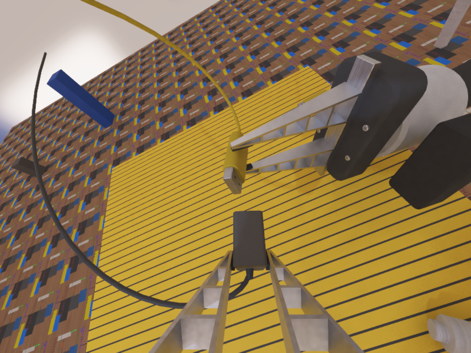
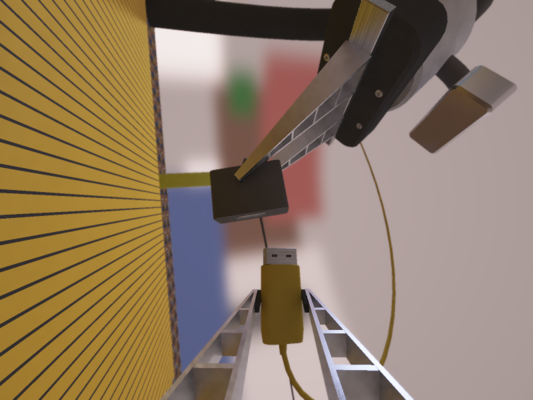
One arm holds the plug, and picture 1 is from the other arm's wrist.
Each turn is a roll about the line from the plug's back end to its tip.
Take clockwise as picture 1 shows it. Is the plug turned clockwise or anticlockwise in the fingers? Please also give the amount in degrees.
anticlockwise, 17°

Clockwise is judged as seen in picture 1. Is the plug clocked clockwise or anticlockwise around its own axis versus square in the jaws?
anticlockwise

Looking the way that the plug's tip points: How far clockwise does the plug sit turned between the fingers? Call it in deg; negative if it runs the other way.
+17

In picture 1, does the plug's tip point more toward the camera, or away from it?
toward
